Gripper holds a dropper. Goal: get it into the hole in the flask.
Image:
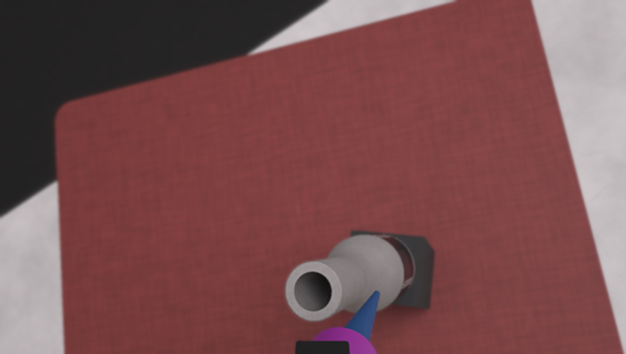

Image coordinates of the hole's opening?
(312, 291)
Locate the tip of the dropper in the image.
(376, 293)
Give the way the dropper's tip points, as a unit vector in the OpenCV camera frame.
[0.29, -0.22, 0.93]
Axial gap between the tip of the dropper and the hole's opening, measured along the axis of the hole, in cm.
0.26 cm
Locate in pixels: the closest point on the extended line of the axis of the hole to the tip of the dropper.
(310, 292)
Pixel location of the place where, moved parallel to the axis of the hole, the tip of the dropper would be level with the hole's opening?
(378, 292)
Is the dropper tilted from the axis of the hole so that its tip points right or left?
right
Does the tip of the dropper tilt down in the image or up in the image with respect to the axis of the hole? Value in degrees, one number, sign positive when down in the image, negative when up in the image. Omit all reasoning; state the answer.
-17
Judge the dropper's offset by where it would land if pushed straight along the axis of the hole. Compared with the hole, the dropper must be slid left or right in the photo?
Left
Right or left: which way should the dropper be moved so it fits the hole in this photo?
left
